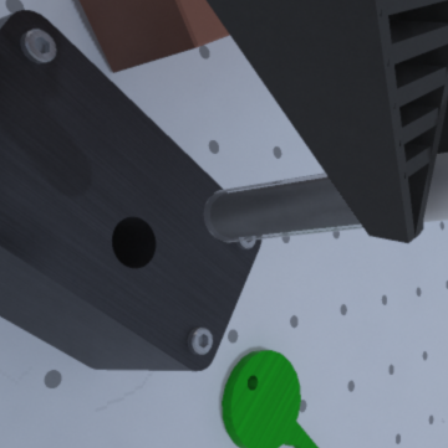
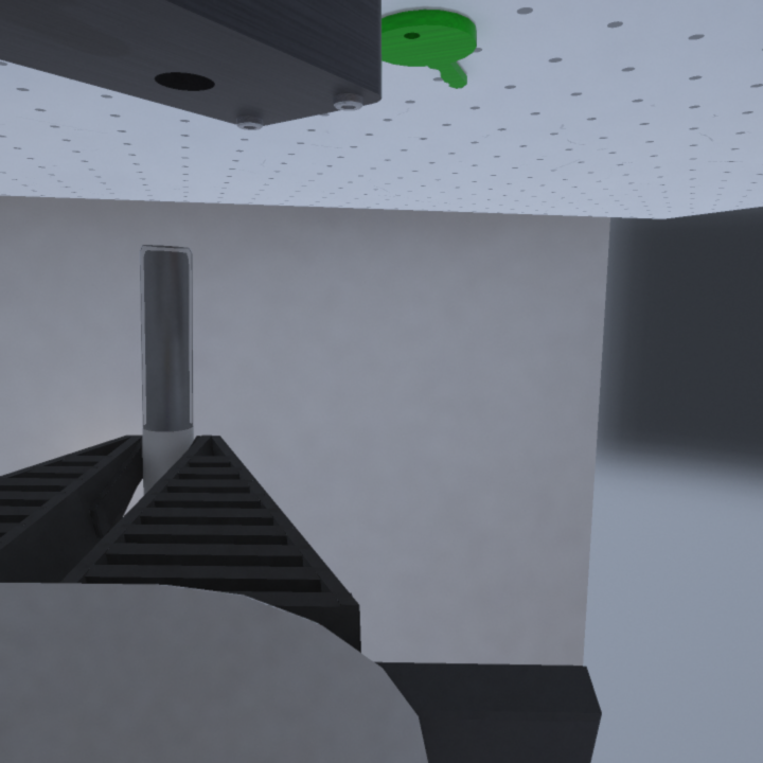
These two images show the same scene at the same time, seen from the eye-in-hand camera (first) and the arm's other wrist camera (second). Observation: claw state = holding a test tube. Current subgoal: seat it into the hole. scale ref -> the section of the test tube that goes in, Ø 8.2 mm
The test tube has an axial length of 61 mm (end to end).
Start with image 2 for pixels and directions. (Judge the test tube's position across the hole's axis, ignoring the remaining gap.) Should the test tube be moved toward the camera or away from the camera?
away from the camera
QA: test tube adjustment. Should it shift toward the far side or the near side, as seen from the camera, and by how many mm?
Far side, 2.2 mm
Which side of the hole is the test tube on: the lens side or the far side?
the lens side
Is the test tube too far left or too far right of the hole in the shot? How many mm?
Left, 4.4 mm
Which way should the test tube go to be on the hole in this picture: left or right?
right
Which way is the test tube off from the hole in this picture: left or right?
left
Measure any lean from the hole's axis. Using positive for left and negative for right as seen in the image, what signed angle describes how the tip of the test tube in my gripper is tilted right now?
-3°
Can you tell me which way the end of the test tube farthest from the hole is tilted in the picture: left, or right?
Left
